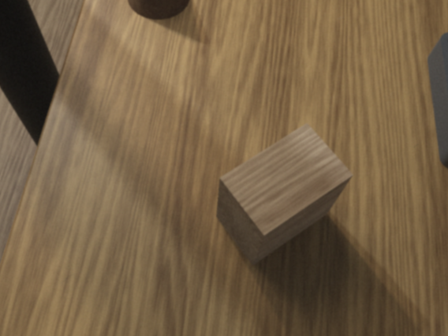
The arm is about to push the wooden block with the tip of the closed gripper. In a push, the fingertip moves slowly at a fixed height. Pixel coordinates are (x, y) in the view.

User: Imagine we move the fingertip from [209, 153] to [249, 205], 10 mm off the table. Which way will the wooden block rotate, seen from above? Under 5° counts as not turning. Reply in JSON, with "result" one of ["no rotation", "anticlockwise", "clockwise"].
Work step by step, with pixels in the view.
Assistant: In the view, it goes mostly down.
The center of mass is at [278, 197]. Projected to the push's height, it's at [274, 209].
The push's line passes left of the center of mass.
Pushing down, left of the center of mass, turns it counterclockwise.
Answer: {"result": "anticlockwise"}
